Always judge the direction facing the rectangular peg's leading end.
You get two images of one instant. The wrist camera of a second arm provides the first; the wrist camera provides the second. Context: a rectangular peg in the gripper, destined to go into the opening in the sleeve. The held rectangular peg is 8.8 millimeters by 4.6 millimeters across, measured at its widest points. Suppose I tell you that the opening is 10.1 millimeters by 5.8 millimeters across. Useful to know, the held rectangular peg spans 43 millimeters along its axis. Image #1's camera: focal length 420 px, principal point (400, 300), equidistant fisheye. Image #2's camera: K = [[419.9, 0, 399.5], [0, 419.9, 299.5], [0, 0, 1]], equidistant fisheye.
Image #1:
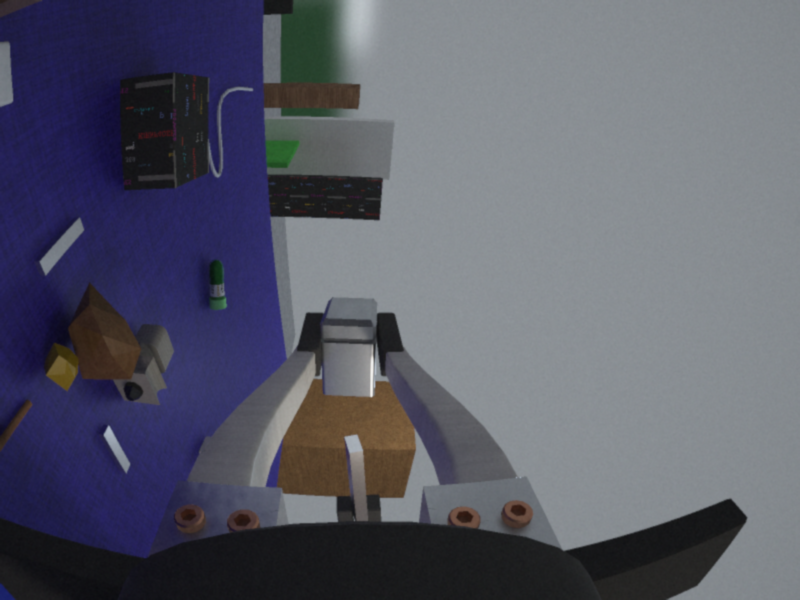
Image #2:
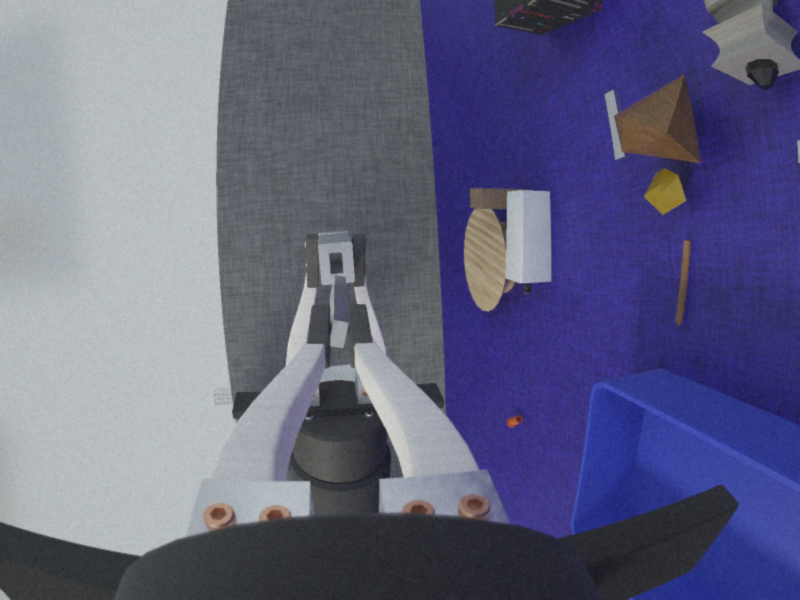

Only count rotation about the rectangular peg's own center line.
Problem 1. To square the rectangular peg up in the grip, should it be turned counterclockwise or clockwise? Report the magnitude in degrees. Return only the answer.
12° clockwise
